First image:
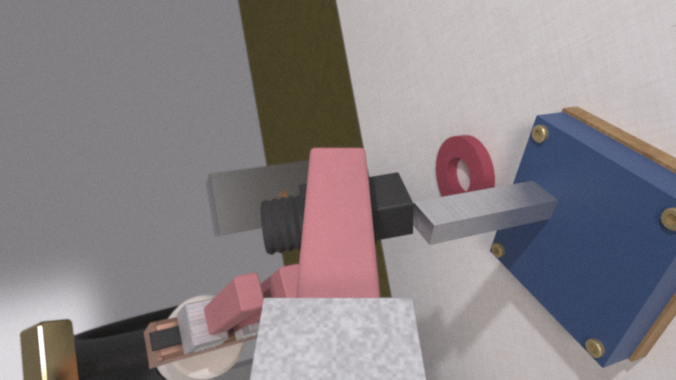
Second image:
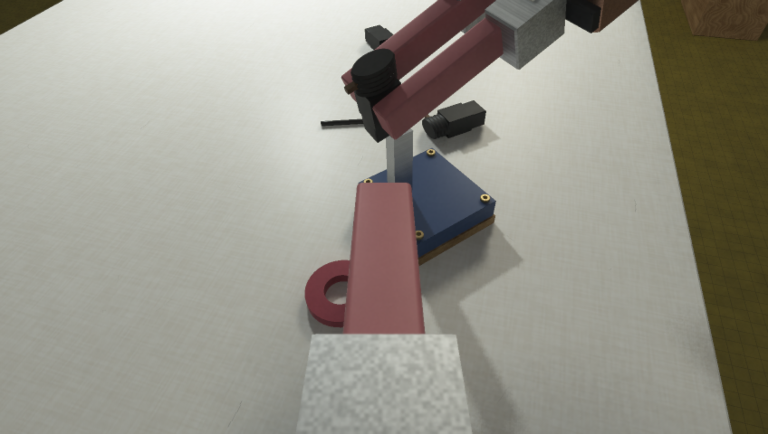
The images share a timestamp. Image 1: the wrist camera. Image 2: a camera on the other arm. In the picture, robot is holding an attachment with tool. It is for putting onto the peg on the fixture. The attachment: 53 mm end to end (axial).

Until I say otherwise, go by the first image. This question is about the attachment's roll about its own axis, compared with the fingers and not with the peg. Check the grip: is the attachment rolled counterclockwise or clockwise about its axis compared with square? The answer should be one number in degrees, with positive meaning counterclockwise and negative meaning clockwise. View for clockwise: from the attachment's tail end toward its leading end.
0
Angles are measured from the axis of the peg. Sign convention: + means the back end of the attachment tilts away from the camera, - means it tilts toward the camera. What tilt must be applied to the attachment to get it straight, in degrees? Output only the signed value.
-16
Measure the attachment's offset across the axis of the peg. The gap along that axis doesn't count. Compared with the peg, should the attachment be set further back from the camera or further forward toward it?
Further forward
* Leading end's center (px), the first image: [405, 202]
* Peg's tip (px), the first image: [421, 223]
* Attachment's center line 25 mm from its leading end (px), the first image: [339, 213]
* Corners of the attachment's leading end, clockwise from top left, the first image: [398, 170], [413, 203], [413, 235], [398, 201]
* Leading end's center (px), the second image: [384, 127]
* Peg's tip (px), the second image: [399, 131]
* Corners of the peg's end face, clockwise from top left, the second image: [385, 131], [404, 123], [413, 130], [393, 139]
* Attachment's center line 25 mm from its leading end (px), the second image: [379, 99]
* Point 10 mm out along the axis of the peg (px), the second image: [399, 117]
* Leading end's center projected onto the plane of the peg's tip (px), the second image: [384, 131]
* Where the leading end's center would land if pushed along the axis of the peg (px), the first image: [413, 200]
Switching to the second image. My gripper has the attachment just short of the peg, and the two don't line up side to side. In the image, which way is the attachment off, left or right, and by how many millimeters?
Left, 9.0 mm
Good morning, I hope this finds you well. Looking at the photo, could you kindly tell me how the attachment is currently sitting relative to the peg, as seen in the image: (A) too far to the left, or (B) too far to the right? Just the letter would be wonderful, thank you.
A
